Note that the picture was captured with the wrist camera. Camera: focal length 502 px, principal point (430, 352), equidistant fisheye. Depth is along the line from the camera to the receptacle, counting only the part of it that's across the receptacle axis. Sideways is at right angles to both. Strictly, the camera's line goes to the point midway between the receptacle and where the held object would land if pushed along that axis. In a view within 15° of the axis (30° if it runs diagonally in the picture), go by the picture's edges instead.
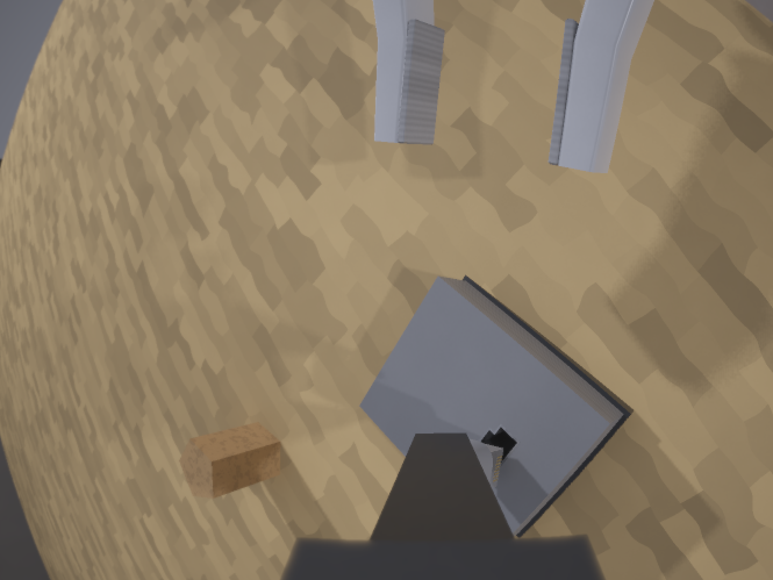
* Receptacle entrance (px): (497, 449)
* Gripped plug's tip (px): (490, 464)
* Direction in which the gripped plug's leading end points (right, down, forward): [0.50, 0.06, 0.86]
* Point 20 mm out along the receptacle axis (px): (463, 463)
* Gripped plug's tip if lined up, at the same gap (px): (492, 451)
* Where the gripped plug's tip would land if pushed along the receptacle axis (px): (495, 462)
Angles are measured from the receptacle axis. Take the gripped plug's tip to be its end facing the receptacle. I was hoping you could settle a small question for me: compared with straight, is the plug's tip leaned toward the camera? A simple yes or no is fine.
No
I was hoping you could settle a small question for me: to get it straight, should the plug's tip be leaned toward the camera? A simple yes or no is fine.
Yes
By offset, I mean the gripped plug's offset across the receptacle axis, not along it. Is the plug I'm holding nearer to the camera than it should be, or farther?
It's farther than it should be.
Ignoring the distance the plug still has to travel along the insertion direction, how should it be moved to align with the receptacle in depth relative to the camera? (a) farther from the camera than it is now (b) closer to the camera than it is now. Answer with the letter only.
b
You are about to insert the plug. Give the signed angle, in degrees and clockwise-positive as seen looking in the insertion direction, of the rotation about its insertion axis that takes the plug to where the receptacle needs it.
+30°
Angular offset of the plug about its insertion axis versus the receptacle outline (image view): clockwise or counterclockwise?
counterclockwise
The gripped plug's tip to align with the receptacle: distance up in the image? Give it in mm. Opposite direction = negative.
3
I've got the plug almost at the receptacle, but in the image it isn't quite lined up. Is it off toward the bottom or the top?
bottom
